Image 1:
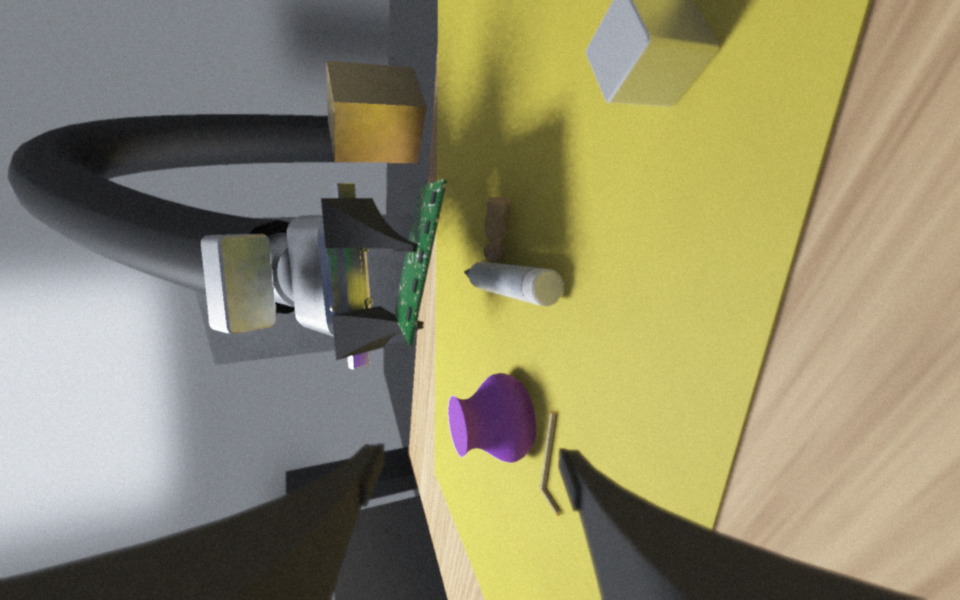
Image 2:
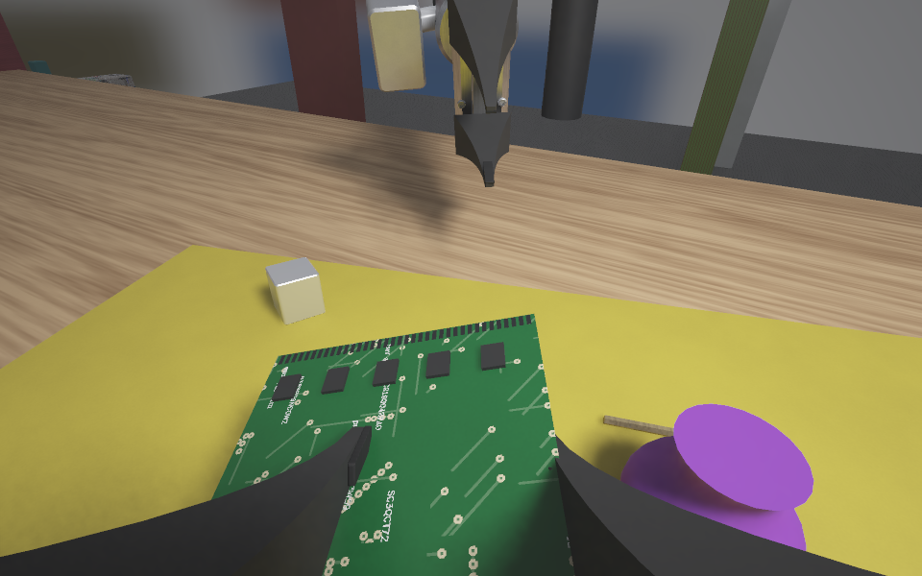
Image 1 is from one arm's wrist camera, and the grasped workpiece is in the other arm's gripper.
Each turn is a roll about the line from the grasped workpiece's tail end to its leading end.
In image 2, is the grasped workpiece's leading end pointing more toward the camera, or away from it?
Away
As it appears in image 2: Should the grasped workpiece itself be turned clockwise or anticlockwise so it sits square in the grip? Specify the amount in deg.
15 deg clockwise
